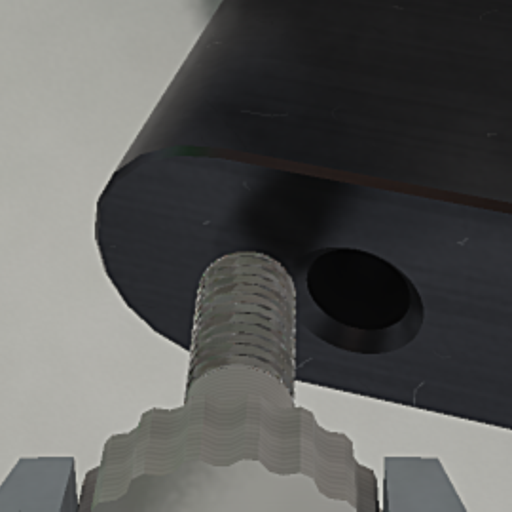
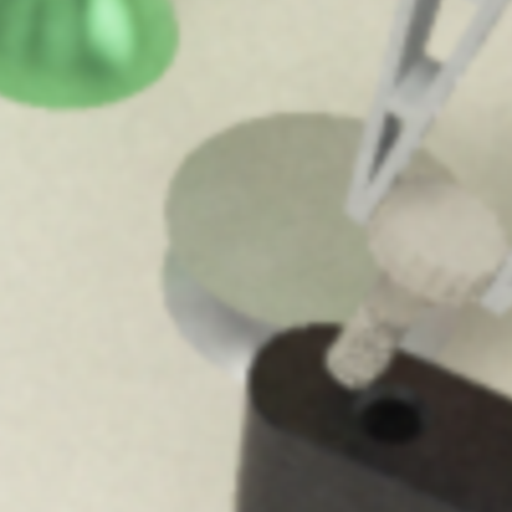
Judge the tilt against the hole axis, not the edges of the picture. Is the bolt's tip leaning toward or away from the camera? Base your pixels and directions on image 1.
It's leaning away from the camera.
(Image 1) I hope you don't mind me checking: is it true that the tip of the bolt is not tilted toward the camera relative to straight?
Yes
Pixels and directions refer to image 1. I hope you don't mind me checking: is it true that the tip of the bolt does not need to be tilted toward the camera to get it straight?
No
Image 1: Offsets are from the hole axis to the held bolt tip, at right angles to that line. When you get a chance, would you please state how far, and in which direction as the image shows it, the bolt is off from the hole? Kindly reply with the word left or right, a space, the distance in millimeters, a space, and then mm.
left 8.3 mm
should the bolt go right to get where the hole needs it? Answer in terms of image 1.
yes
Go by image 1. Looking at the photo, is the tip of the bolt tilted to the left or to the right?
To the left.
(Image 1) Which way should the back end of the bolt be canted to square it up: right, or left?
It should be canted left.
